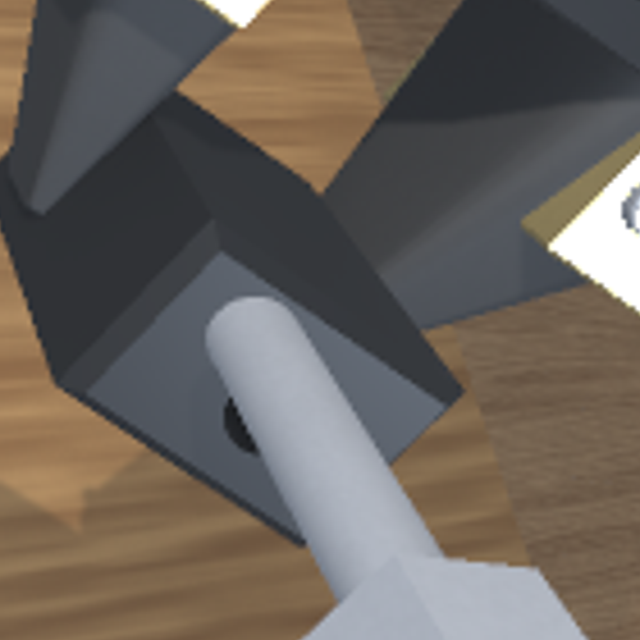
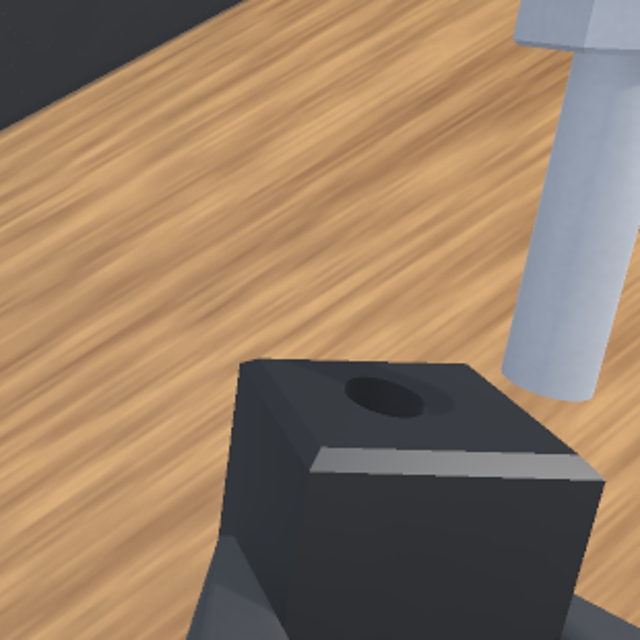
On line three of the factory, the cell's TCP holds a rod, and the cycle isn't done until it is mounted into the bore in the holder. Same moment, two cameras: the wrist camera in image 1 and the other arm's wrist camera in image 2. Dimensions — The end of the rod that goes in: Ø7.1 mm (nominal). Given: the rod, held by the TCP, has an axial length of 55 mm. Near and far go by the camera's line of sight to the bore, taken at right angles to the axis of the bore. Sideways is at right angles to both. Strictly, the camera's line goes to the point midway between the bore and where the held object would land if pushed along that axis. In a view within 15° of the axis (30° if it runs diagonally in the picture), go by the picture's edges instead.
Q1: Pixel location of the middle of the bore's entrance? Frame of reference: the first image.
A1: [271, 416]
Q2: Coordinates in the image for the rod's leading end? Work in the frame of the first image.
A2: [252, 336]
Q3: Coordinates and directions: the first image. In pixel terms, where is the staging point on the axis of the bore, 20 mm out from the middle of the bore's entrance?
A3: [368, 594]
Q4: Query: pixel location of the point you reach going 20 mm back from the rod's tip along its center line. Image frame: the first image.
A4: [354, 515]
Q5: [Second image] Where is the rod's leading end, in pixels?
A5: [545, 380]
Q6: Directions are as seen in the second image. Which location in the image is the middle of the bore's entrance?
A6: [383, 396]
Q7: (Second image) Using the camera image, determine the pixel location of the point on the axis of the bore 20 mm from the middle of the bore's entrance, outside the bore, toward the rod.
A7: [416, 221]
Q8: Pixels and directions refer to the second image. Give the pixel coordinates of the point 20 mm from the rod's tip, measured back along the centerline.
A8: [595, 181]
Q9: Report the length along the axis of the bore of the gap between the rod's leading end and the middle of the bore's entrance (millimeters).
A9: 6
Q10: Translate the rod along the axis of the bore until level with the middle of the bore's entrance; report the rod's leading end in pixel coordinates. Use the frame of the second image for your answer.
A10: [531, 438]
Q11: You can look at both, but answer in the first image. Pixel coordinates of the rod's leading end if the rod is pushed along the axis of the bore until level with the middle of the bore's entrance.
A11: [226, 290]
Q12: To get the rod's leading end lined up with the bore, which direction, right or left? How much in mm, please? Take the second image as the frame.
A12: 13 mm left
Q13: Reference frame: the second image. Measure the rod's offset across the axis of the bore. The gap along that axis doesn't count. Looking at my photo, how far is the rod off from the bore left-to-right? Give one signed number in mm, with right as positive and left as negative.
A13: +13 mm
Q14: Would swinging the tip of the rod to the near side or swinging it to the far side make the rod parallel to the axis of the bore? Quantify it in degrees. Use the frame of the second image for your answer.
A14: 0°
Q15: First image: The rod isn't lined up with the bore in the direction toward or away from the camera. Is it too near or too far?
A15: Too near
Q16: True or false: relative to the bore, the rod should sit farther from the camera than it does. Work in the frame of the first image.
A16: True
